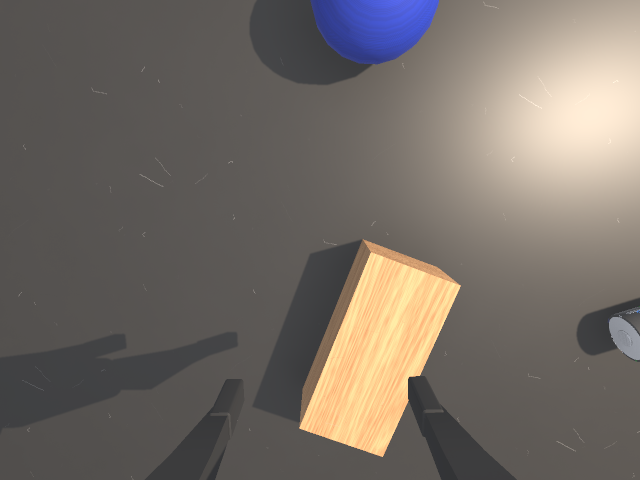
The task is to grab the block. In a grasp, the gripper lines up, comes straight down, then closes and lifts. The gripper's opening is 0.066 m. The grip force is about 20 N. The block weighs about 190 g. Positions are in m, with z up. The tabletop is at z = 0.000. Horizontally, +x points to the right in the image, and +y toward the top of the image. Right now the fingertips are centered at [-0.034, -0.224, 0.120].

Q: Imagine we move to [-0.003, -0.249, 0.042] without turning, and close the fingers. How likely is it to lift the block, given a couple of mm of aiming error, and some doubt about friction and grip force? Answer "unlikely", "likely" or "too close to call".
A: too close to call

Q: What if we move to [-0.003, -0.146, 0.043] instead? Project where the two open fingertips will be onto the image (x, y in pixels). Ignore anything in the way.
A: [320, 188] and [436, 186]

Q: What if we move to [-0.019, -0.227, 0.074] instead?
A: [289, 346] and [414, 344]

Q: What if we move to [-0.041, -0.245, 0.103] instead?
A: [236, 409] and [380, 407]

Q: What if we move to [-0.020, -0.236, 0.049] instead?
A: [291, 340] and [402, 338]
